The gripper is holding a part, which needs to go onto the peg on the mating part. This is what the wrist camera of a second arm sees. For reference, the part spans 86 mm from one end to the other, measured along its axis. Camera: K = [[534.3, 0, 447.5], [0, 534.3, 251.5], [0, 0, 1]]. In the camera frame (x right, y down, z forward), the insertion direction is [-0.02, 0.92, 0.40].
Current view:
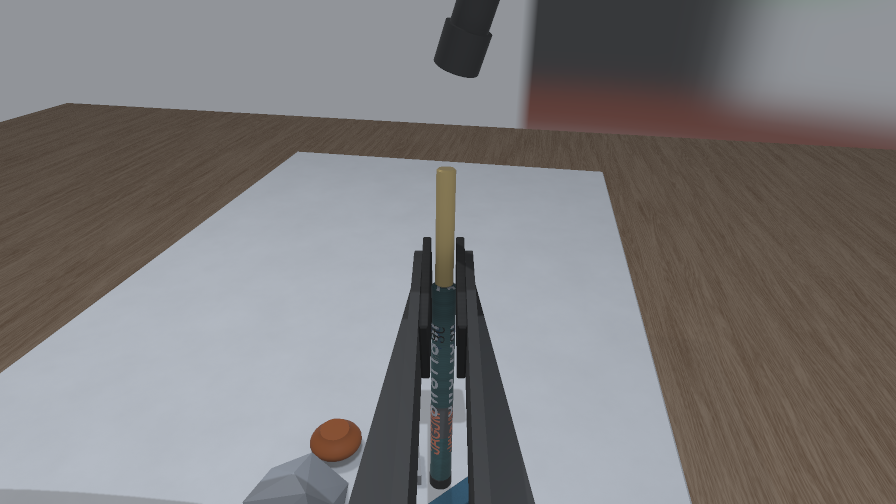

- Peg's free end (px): [446, 168]
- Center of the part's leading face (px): [455, 68]
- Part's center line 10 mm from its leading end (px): [469, 27]
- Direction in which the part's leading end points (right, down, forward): [-0.31, 0.77, 0.56]
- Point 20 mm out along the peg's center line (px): [447, 90]
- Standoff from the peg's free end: 25.2 mm
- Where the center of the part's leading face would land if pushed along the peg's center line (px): [453, 168]
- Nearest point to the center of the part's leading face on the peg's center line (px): [448, 68]

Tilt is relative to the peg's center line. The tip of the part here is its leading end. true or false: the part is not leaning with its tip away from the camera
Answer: false

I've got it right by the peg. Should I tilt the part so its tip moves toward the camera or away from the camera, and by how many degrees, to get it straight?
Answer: Tip toward the camera, 12°

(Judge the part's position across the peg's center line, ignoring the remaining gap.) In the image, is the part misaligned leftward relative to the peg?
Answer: No

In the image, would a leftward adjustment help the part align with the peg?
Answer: Yes

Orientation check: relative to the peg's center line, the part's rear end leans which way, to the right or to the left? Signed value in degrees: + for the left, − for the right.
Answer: -17

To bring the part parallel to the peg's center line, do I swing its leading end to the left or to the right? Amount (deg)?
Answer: 17 degrees right
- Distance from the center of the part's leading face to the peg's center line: 1.9 mm
